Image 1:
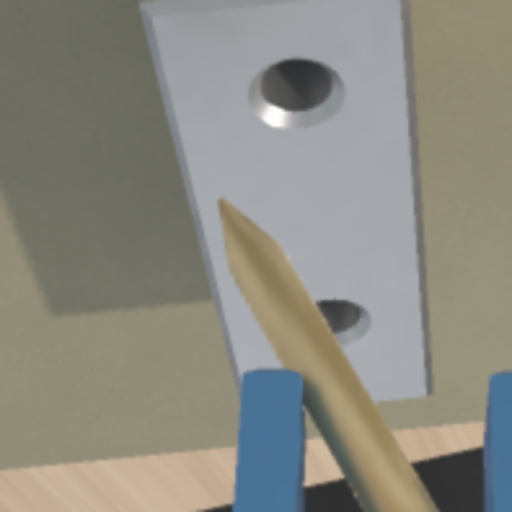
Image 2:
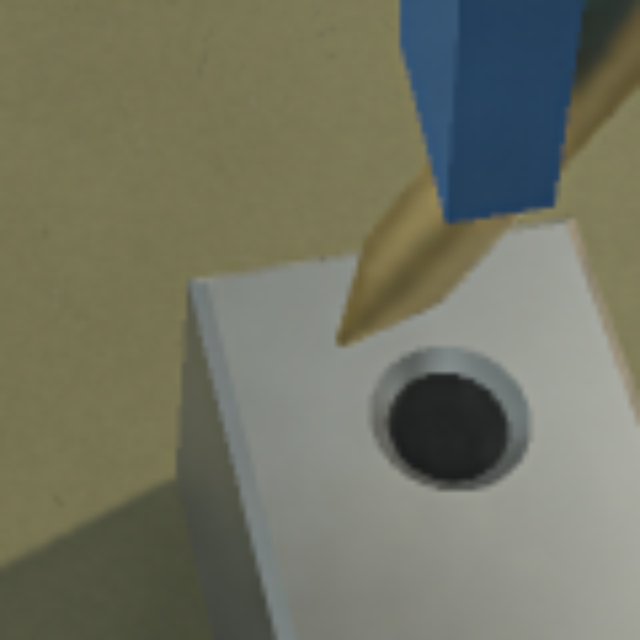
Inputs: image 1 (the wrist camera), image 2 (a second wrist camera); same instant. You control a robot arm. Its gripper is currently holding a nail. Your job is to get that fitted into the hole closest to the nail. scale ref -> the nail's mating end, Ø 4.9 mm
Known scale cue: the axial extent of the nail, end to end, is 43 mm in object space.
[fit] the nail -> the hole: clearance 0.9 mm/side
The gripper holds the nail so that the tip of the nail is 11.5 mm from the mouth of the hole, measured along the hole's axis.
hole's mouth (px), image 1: [296, 94]
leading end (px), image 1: [221, 200]
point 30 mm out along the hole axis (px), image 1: [316, 364]
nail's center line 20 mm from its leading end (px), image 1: [317, 367]
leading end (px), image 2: [341, 341]
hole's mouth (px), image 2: [450, 417]
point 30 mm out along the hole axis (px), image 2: [535, 108]
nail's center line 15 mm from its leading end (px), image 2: [485, 174]
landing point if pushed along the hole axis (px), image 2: [323, 443]
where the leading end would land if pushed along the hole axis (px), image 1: [218, 104]
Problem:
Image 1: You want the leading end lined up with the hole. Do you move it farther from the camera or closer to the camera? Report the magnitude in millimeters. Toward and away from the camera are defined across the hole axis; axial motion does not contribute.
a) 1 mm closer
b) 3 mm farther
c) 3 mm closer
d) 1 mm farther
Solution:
a
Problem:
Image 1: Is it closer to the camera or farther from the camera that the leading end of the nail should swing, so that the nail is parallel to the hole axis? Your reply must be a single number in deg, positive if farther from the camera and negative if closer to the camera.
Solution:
-2
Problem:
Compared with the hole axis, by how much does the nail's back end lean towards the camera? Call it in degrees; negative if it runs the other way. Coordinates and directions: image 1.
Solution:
2
